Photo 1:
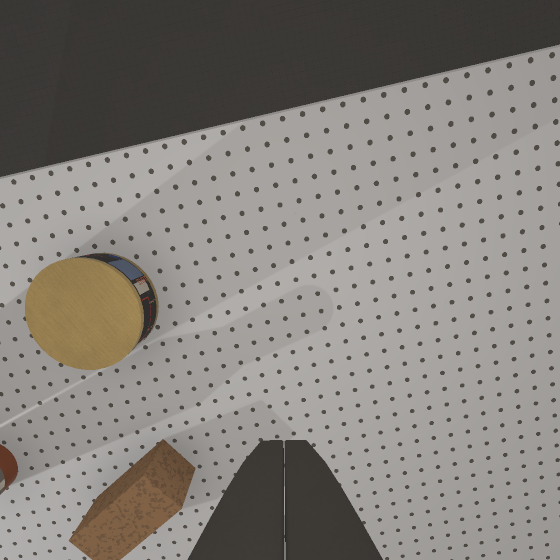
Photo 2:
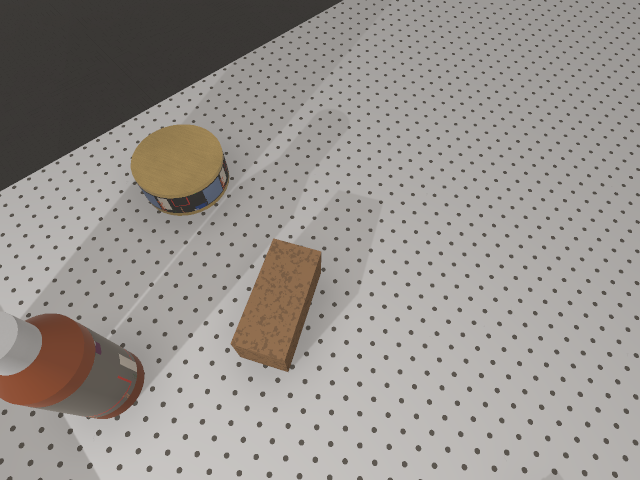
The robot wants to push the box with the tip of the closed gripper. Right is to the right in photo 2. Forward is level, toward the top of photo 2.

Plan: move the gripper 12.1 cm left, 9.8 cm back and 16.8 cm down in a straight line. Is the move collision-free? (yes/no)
no
